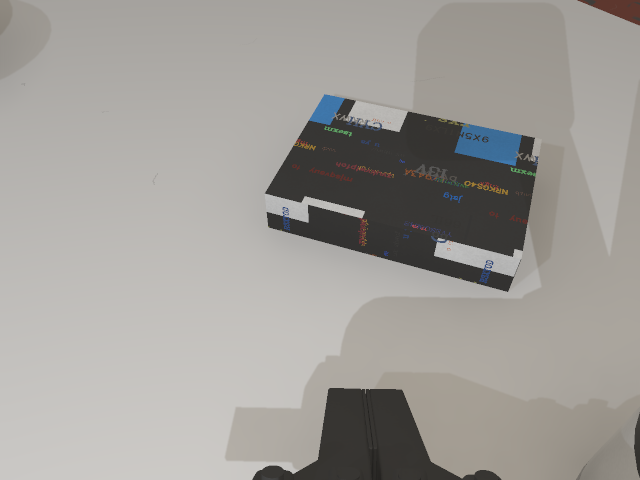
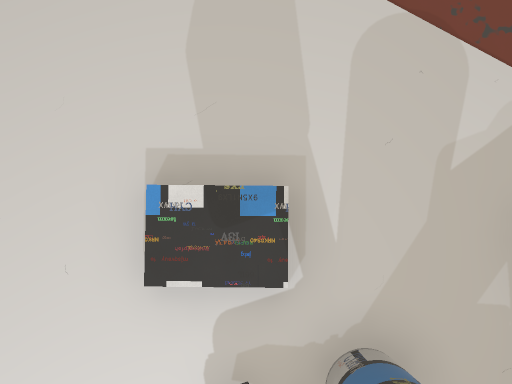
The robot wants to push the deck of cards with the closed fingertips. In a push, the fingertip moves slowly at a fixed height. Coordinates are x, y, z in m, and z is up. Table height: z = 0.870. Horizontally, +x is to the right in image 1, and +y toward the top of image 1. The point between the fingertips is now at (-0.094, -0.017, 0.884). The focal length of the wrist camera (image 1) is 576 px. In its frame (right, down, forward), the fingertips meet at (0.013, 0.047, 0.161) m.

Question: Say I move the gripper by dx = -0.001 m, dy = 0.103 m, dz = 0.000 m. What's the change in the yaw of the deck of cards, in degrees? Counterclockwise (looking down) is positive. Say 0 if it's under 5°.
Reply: -28
